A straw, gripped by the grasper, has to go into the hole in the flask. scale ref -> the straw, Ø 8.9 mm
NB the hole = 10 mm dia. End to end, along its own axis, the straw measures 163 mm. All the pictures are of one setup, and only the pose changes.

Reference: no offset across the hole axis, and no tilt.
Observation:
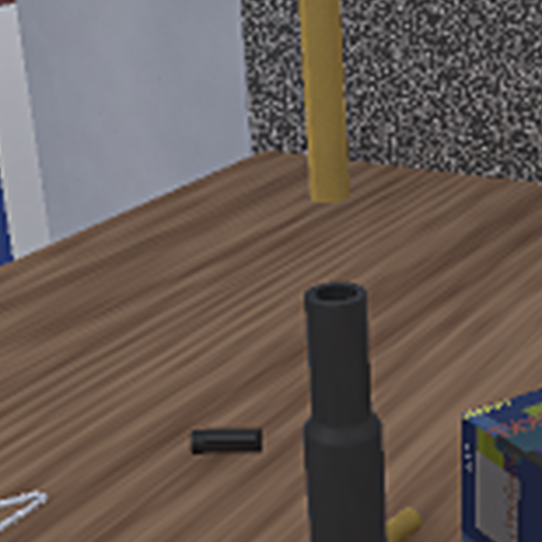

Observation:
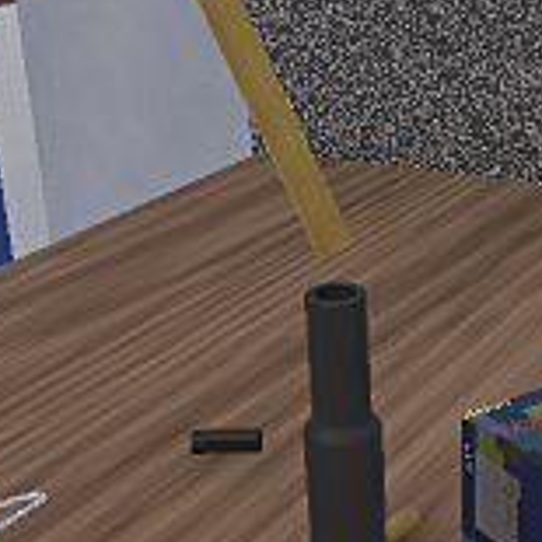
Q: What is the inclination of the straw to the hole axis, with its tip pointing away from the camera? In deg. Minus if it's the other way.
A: -4.2

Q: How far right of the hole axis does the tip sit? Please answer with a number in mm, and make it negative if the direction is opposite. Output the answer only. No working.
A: 0.4

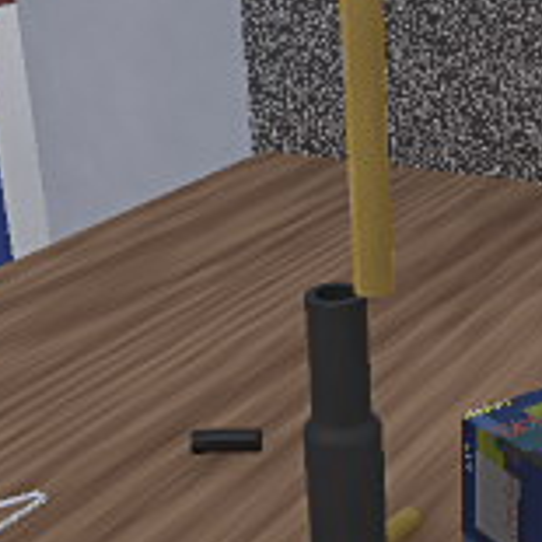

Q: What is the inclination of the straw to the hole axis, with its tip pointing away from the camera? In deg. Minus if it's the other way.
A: 0.3

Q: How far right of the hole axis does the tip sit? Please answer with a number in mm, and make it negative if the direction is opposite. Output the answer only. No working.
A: 8.9

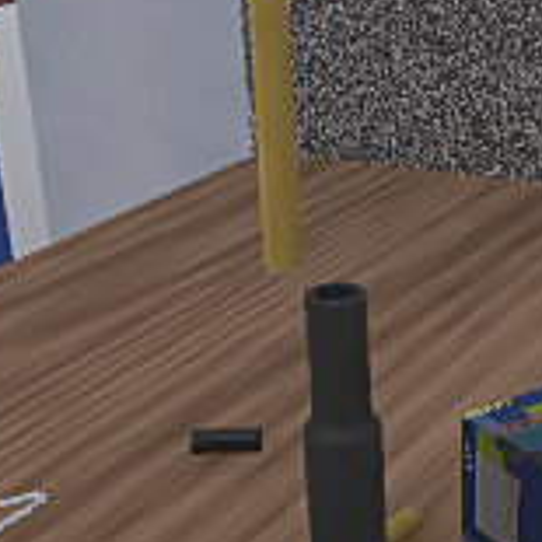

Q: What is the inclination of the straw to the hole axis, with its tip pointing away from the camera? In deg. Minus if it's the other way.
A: -1.2

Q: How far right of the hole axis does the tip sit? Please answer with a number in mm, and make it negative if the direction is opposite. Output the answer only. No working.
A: -11.7

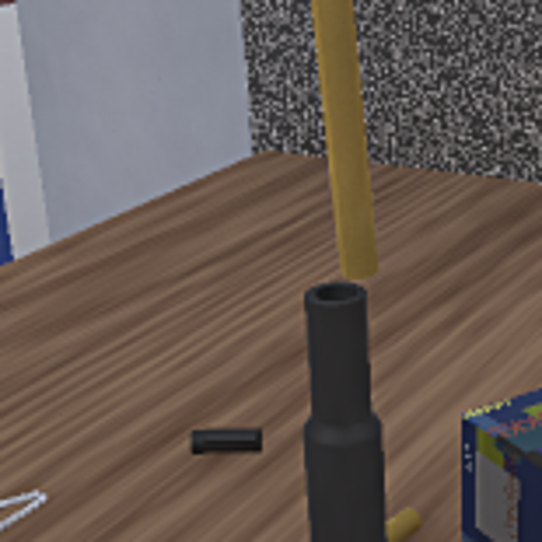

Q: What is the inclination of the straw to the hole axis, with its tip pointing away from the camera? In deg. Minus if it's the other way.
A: 6.6

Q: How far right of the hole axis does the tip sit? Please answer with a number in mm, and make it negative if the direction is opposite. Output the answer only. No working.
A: 5.9

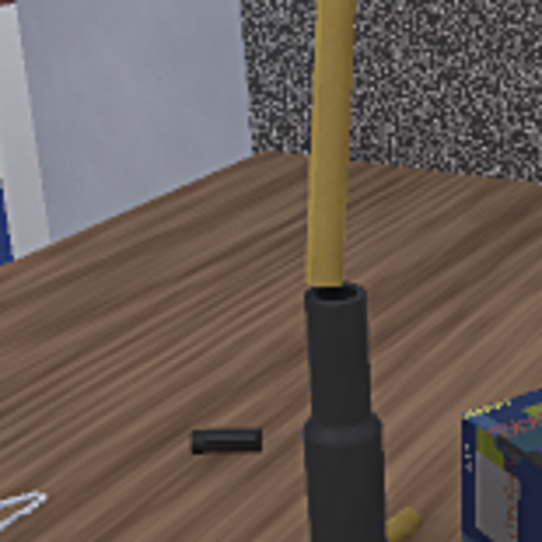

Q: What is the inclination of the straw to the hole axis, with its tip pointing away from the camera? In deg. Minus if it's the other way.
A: -10.9

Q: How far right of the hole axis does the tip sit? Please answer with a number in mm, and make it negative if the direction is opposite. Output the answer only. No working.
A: -2.5

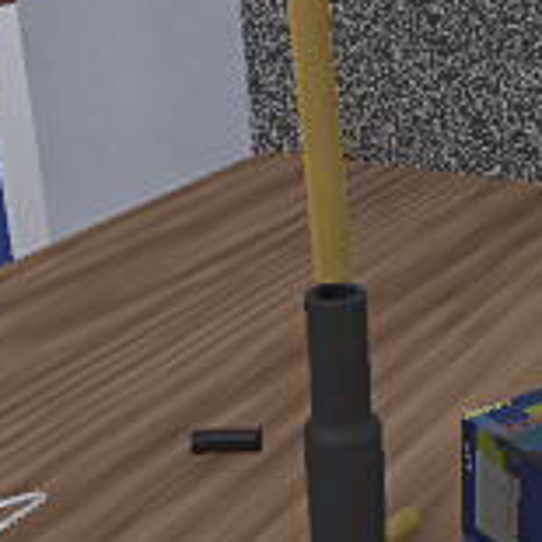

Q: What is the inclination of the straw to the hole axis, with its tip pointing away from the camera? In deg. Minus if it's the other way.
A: -1.2

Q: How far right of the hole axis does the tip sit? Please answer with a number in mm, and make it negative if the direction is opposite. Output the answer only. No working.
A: 0.0

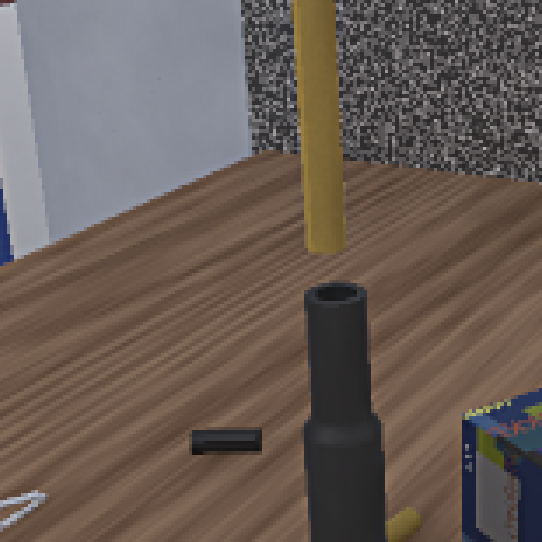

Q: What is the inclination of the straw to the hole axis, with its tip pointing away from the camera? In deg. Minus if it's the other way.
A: -1.7

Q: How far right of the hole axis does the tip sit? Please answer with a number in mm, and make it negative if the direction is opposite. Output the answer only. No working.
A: -1.4
